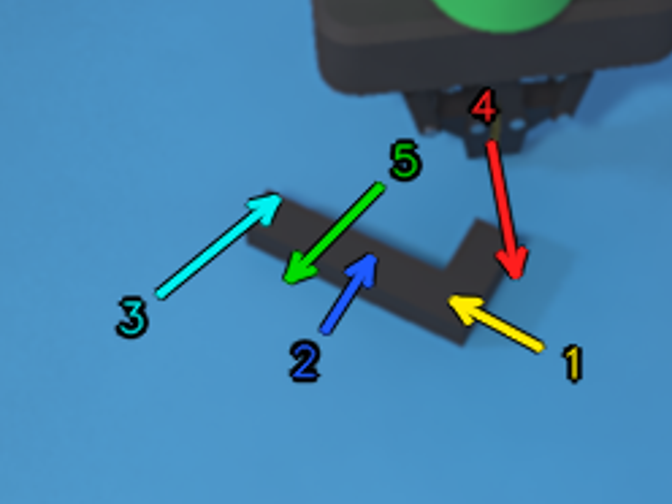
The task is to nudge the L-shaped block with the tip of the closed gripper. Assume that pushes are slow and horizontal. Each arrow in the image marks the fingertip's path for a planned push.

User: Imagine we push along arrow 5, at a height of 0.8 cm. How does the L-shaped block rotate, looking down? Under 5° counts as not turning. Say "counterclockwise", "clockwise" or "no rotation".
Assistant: counterclockwise
